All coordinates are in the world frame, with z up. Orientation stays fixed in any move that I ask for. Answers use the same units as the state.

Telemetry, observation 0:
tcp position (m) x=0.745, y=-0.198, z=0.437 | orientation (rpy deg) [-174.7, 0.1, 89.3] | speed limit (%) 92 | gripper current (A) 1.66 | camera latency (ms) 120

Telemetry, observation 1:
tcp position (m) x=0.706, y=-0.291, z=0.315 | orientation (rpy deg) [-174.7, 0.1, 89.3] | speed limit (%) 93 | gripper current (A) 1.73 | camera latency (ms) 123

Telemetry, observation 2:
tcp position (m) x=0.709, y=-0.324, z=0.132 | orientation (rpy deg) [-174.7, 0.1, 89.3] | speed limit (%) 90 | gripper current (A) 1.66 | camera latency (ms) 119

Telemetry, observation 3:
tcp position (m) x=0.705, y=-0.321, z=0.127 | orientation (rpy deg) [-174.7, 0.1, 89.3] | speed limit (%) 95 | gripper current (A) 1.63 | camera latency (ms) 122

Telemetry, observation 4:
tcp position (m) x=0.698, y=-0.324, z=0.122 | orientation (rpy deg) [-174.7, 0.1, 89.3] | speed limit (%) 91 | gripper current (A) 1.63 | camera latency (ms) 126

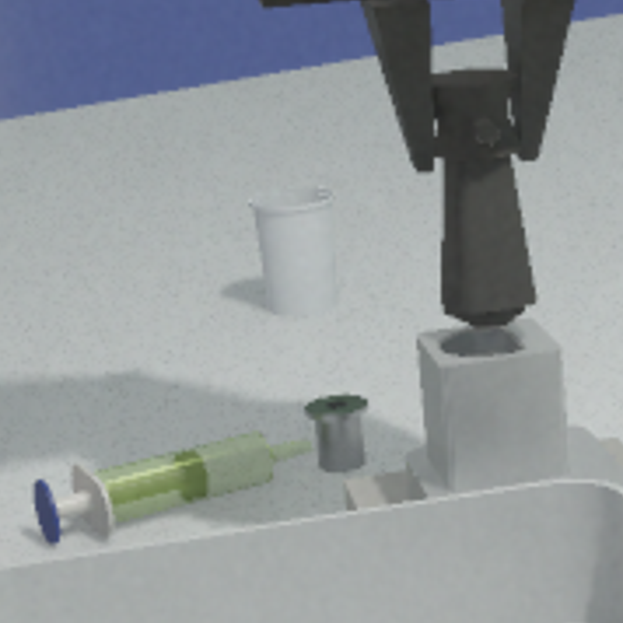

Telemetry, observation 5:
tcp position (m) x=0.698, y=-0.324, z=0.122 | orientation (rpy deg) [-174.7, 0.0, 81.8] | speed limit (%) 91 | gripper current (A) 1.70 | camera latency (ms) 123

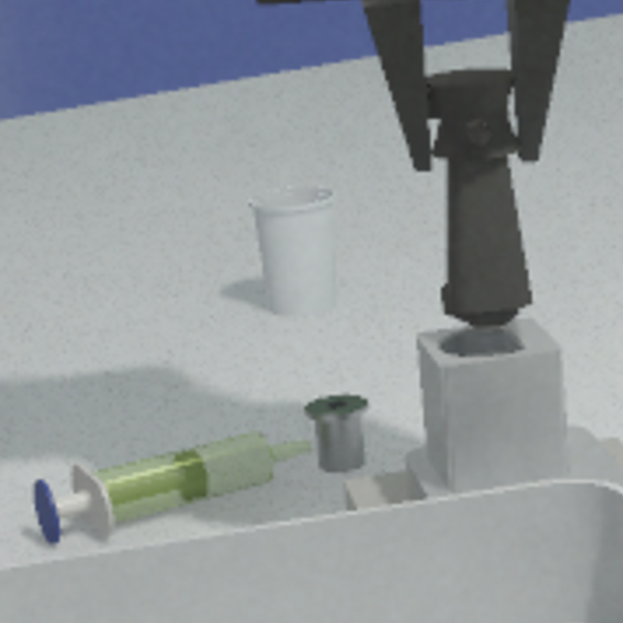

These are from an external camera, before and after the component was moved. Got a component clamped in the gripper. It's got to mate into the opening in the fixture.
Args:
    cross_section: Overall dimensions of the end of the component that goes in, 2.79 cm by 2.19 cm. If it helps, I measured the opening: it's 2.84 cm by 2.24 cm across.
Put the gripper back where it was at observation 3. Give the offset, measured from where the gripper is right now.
x=0.007, y=0.003, z=0.005

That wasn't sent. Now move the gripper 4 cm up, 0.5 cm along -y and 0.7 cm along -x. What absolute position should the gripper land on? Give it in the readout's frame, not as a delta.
x=0.691, y=-0.329, z=0.162
